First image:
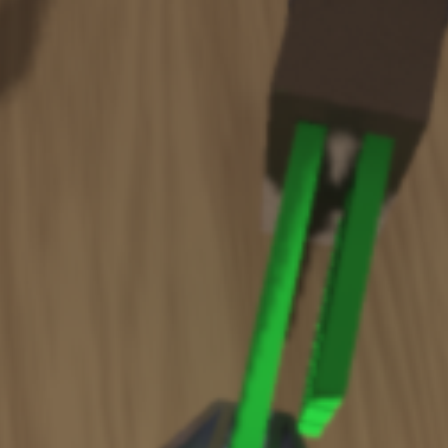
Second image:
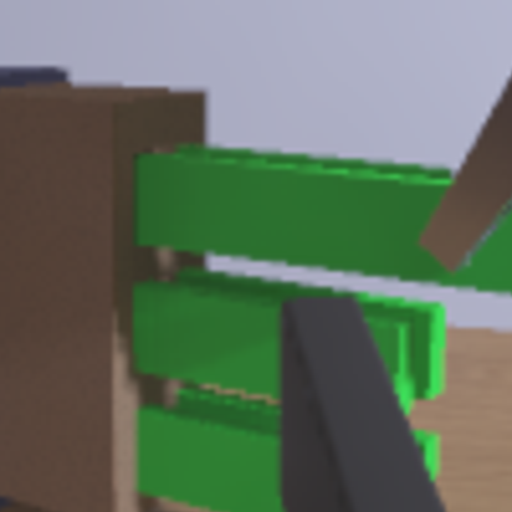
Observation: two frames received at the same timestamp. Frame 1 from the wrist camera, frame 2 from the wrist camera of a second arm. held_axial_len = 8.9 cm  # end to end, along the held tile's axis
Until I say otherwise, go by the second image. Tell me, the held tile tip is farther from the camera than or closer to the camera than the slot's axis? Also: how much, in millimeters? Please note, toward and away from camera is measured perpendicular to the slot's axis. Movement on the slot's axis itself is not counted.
0.1 mm farther

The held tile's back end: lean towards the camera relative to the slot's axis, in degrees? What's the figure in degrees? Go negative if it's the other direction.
-0.4
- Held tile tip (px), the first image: [310, 140]
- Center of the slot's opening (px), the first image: [310, 139]
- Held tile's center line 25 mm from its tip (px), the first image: [286, 249]
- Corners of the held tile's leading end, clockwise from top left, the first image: [298, 120], [327, 126], [320, 159], [294, 154]
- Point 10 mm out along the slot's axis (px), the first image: [300, 181]
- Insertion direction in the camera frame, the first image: [0.18, -0.97, 0.17]
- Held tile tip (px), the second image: [145, 198]
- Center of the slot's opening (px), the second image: [144, 197]
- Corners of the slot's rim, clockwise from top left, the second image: [134, 153], [154, 150], [153, 239], [134, 244]
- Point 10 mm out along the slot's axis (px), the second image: [189, 202]
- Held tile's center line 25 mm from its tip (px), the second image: [263, 211]
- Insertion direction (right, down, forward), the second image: [-0.84, -0.12, 0.53]
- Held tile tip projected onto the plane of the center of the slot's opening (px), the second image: [144, 198]
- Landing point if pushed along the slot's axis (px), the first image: [310, 140]
